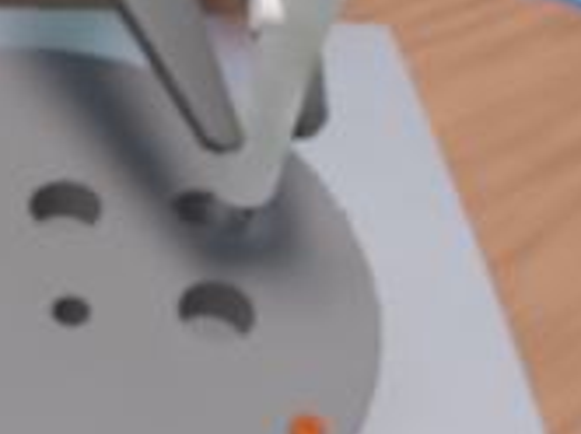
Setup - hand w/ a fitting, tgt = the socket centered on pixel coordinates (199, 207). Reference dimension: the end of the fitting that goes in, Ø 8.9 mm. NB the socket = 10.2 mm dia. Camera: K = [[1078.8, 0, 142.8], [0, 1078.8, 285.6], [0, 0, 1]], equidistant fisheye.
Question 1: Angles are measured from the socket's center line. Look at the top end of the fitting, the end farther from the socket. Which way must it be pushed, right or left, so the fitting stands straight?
Left
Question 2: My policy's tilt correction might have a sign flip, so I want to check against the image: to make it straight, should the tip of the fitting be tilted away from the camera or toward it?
The tip should be tilted toward the camera.
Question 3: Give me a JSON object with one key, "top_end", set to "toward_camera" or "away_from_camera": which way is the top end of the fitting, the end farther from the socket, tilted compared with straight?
{"top_end": "toward_camera"}
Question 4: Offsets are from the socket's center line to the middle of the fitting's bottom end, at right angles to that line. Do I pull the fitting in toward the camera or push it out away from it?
Push it out away from the camera, 9.6 mm.
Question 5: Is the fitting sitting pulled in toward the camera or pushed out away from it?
Pulled in toward the camera, 9.6 mm.
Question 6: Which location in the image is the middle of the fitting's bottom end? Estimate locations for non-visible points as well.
(228, 213)
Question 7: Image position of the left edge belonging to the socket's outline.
(173, 202)
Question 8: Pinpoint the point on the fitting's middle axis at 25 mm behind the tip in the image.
(261, 124)
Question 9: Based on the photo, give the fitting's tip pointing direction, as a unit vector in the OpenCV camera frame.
[-0.15, 0.53, 0.84]
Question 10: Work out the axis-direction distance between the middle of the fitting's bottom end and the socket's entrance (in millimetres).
9.4
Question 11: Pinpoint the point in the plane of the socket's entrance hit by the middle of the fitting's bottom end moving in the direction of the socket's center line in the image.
(220, 248)
